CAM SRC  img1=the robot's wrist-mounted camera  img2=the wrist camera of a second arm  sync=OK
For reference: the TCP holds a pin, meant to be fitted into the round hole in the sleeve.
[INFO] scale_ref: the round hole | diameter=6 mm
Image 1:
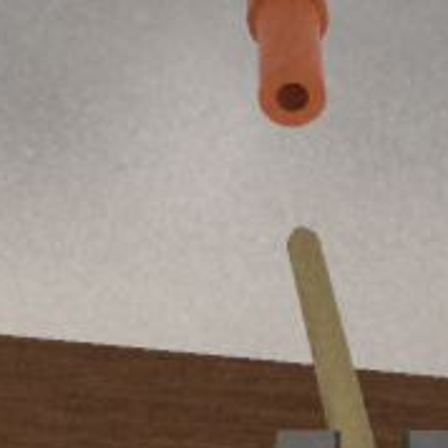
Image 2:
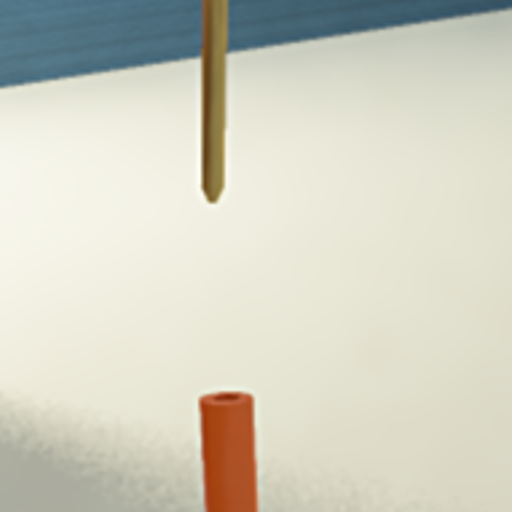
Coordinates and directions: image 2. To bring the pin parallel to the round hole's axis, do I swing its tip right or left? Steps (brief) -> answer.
Tip at [212, 202]
30 mm back along its center line: [214, 50]
If it were straight, that would be at [204, 49]
The difference has a component of 9.5 px right
At about 4.99 px/mm, that's 9.5 / 4.99 = 1.9 mm
Its rear end leans asin(1.9 / 30) = 4° that way, so its tip points left
Answer: right
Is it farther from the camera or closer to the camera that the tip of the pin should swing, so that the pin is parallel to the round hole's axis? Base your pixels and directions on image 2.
closer
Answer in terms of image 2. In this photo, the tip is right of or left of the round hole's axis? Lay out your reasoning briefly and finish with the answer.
Tip at [212, 202], round hole at [226, 397]
Gap along the axis ≈ 42.0 mm
Pushed straight in, it lands at [222, 398]
Its miss has a component of 4.1 px left
Scale that way ≈ 4.56 px/mm
Offset = 4.1 / 4.56 = 0.9 mm
Answer: left
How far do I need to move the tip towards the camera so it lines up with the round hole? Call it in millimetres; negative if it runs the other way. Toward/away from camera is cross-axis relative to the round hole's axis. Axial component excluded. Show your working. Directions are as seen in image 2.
Image 2: tip at [212, 202], round hole at [226, 397]
Image 1: tip at [300, 232], round hole at [292, 97]
Let g be the gap along the axis, d the offset away from image 2's camera, and s the offset to the right in image 2
s ≈ -0.9 mm
In image 2 it looks 40.7 mm out along the axis: 0.97 g + 0.23 d = 40.7
In image 1 it looks 0.0 mm across the axis (right is positive): -0.82 d + 0.57 s = 0.0
Solving: g = 42.1 mm, d = -0.6 mm
Answer: -0.6
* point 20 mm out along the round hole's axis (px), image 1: [295, 153]
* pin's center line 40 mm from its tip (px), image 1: [342, 401]
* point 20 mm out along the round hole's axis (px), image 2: [221, 306]
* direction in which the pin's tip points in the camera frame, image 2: [-0.04, 0.92, 0.40]
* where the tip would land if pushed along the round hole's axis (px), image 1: [292, 102]
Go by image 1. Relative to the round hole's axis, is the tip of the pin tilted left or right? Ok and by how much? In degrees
left, 6°
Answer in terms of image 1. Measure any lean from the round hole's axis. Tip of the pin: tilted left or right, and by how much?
Left by 6°
